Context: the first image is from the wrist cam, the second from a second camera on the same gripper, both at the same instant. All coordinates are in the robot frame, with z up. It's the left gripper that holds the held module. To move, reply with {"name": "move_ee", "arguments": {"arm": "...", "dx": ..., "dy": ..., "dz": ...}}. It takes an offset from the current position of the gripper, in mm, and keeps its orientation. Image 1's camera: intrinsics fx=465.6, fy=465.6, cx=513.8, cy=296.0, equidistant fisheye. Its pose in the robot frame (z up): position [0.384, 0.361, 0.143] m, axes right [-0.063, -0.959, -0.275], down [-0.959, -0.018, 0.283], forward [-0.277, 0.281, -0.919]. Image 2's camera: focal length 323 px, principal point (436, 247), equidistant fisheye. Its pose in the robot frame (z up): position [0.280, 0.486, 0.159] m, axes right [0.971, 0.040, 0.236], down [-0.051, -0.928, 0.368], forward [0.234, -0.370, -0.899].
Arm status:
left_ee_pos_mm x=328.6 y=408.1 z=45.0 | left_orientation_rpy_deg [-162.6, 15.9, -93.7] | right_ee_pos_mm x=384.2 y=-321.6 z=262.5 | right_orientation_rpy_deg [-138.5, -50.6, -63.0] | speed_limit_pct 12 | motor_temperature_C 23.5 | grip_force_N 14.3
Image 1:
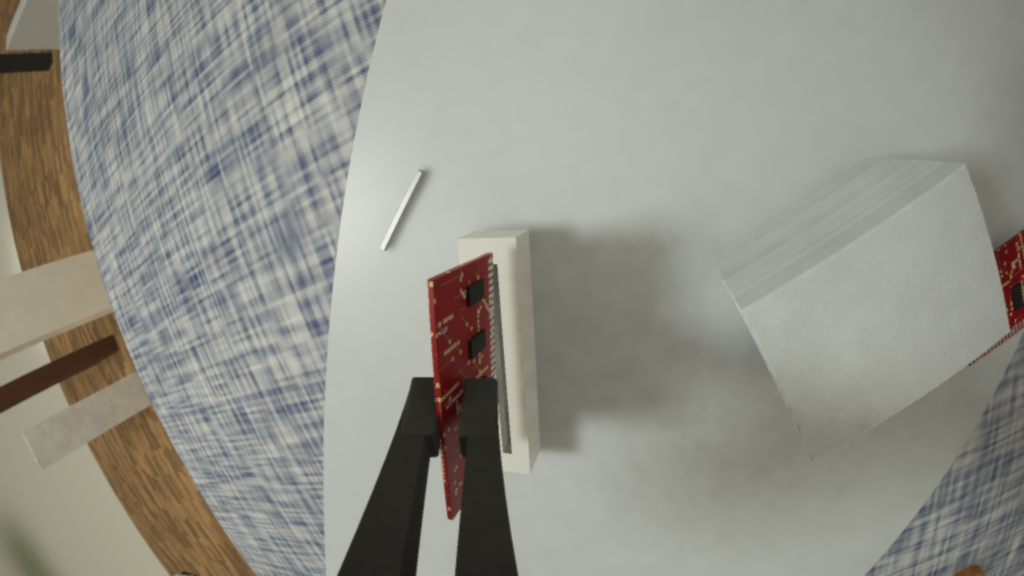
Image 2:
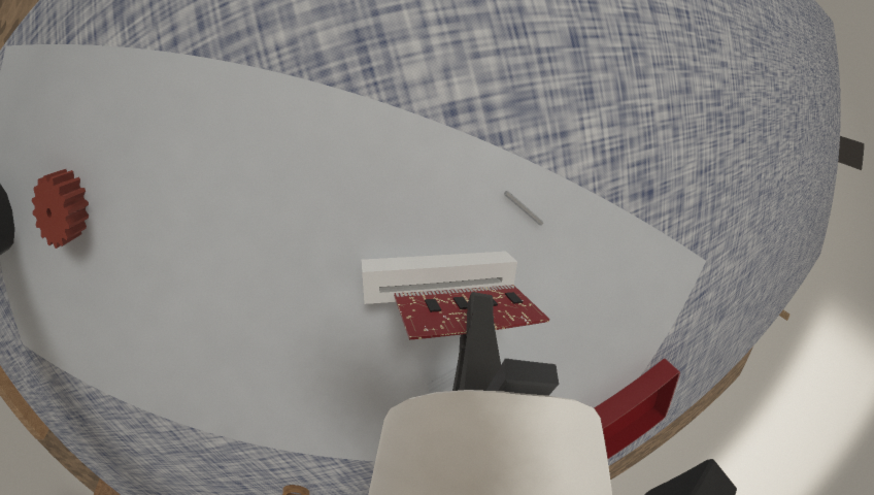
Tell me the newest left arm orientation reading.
[-162.6, 15.9, -93.7]
